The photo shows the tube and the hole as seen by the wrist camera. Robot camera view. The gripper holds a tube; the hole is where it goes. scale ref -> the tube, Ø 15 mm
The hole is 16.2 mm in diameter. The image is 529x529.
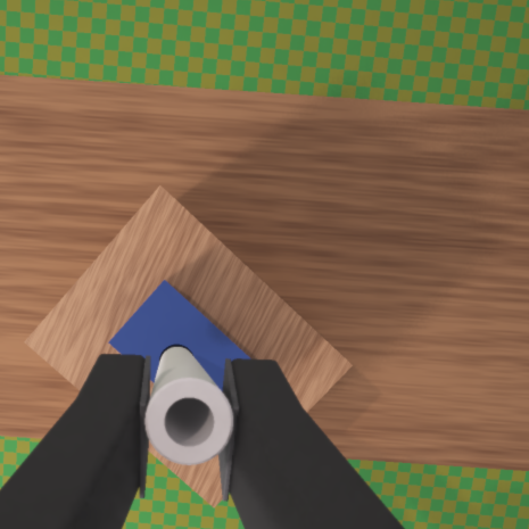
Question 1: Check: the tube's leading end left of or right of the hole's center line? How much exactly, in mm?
0 mm

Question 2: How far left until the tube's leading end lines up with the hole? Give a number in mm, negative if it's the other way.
0

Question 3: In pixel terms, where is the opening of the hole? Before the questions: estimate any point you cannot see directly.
[176, 361]

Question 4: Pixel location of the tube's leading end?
[177, 364]

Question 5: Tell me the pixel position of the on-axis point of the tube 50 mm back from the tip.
[179, 374]

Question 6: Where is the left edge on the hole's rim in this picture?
[159, 361]

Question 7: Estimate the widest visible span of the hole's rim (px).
35 px

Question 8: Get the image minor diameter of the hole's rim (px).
35 px

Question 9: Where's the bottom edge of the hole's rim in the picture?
[176, 379]

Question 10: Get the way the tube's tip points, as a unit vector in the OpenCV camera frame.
[0.01, -0.07, 1.00]

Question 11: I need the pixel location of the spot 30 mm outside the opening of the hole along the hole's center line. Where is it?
[177, 372]

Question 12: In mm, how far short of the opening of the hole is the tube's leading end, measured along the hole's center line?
Can't tell exactly from nearly end-on: probably 1 to 27 mm. A side view would help.

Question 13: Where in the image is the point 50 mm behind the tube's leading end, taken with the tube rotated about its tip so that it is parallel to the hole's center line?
[178, 385]

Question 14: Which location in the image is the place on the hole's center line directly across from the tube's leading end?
[177, 366]

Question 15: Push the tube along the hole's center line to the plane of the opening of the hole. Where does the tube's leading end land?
[177, 359]
